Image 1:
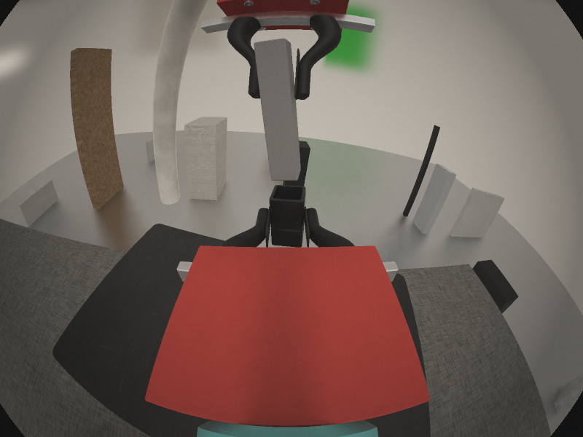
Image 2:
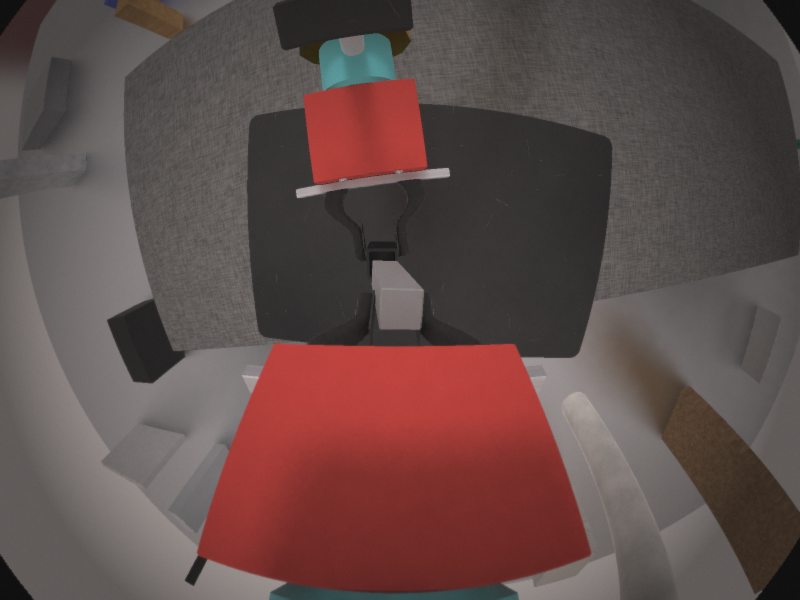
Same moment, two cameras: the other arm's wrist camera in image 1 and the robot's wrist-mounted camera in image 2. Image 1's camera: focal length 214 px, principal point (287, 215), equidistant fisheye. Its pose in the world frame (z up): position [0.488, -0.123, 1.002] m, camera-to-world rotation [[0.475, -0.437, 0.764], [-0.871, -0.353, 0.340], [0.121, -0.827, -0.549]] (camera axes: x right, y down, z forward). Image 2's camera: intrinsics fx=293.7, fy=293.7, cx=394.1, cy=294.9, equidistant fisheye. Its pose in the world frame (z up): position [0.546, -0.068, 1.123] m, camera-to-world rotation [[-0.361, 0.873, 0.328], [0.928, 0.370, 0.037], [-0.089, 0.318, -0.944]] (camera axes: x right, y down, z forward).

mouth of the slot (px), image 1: (288, 192)
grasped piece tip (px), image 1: (286, 175)
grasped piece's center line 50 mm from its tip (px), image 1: (277, 89)
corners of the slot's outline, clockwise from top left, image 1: (277, 185), (302, 187), (300, 199), (272, 198)
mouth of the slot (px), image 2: (382, 264)
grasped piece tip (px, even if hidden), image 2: (384, 273)
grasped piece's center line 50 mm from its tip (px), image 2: (393, 292)
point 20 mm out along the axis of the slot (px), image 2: (381, 271)
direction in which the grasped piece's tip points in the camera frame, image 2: [-0.11, -0.24, 0.96]
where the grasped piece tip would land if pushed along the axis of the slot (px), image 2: (384, 269)
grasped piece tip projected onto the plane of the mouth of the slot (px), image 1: (286, 189)
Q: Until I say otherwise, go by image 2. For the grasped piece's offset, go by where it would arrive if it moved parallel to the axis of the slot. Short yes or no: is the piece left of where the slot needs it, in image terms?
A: No
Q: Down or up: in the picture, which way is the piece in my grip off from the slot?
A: down
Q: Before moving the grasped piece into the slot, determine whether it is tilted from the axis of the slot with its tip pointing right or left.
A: left
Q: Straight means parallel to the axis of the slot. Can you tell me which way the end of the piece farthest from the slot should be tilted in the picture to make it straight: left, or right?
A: Left
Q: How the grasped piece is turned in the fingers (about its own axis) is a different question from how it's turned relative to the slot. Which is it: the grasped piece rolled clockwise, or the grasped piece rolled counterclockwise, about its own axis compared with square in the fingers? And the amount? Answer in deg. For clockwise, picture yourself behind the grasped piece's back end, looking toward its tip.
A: clockwise, 3 degrees
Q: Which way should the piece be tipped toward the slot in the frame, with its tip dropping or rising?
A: rising
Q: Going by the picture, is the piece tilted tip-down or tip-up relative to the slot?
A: tip-down
